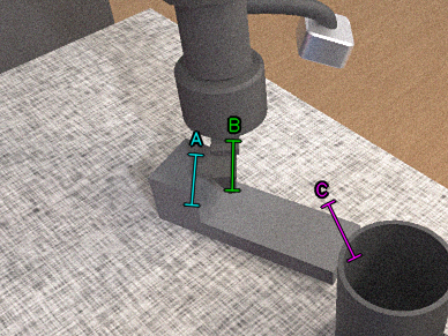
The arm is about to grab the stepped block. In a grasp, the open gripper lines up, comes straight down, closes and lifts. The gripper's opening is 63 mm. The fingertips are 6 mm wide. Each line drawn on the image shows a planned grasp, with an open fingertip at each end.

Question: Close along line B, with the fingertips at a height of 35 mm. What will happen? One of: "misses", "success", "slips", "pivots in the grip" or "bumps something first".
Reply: slips
